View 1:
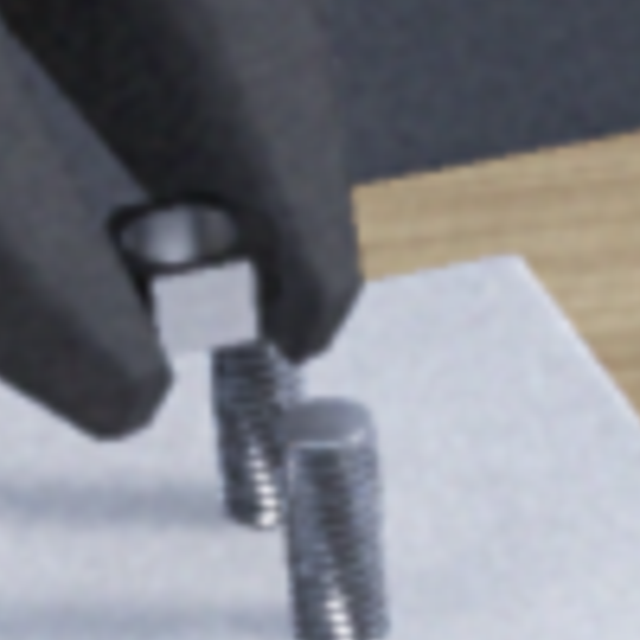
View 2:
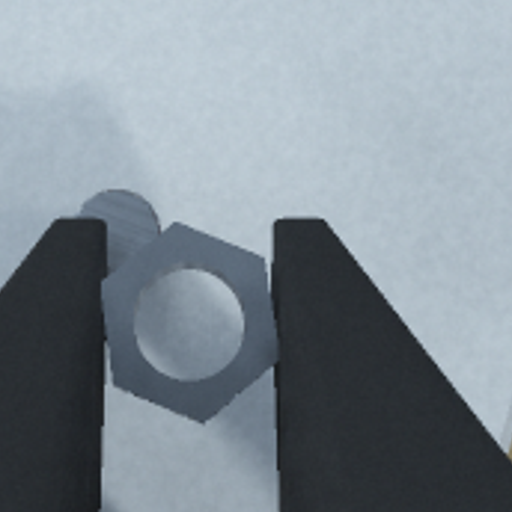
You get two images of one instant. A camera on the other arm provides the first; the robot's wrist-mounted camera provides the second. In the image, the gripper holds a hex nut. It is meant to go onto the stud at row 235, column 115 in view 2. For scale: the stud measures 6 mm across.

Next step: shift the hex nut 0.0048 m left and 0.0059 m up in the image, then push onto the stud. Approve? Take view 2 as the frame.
Yes. It's already straight, so go ahead.
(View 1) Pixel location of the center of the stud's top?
(325, 419)
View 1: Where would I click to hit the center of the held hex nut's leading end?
(188, 314)
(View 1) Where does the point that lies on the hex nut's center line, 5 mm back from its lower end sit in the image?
(181, 236)
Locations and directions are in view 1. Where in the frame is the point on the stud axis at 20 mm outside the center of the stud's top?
(299, 104)
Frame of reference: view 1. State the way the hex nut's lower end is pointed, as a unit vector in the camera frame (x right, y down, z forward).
[0.06, 0.86, 0.52]
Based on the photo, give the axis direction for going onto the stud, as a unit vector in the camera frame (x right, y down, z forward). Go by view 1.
[0.06, 0.86, 0.52]
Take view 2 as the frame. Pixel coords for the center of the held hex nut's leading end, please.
(189, 326)
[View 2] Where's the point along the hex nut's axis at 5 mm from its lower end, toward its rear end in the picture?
(189, 320)
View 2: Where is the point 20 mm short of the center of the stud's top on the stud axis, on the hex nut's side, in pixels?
(101, 195)
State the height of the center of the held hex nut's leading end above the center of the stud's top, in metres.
0.0063
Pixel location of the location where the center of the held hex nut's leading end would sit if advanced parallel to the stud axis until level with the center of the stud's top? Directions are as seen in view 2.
(189, 332)
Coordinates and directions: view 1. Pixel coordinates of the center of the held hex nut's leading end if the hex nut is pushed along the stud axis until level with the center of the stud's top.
(198, 411)
